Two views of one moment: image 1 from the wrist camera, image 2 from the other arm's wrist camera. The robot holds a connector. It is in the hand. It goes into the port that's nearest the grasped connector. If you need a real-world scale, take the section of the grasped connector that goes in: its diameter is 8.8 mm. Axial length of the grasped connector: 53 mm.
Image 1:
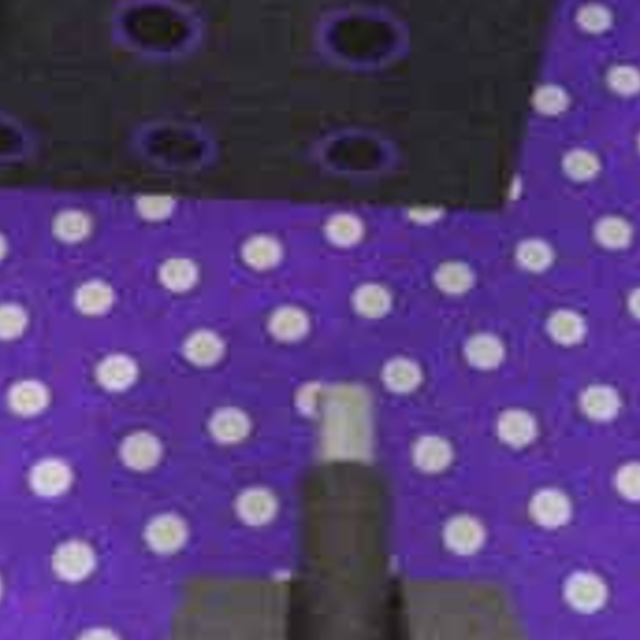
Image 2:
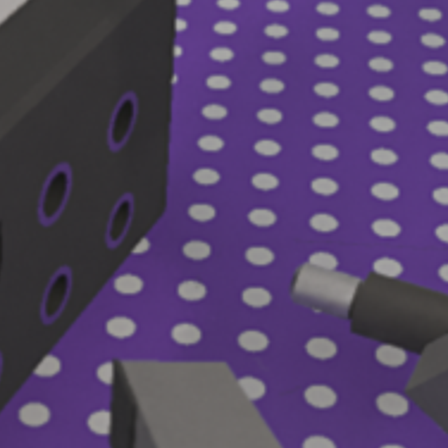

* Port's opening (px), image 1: (355, 154)
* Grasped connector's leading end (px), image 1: (345, 389)
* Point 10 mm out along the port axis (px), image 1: (353, 209)
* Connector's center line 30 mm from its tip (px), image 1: (344, 588)
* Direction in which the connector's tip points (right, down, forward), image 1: [0.00, -0.93, 0.36]
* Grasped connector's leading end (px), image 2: (294, 280)
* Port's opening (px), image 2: (120, 220)
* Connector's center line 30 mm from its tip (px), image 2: (441, 327)
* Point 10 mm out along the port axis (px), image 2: (161, 234)
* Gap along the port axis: 40 mm
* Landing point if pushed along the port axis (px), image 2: (119, 220)
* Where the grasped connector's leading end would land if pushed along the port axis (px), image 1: (355, 154)
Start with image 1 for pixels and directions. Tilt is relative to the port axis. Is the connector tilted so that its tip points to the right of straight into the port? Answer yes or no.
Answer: no
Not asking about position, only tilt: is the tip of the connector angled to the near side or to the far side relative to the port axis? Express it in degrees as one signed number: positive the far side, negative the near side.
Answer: 0
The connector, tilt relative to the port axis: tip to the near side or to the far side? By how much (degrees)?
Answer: 0°
